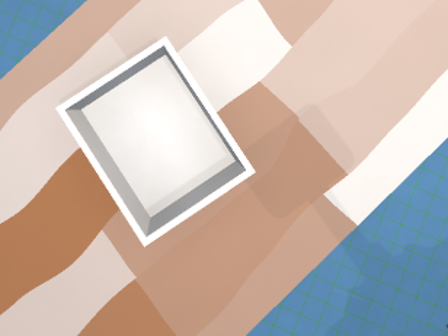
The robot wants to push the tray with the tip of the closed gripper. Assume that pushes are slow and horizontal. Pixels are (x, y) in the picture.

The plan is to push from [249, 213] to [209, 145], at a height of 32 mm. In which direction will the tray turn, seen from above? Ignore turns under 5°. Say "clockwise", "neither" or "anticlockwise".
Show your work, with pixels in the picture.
In the picture, it goes mostly up.
The center of mass is at [157, 136].
The push's line passes right of the center of mass.
Pushing up, right of the center of mass, turns it counterclockwise.
Answer: anticlockwise
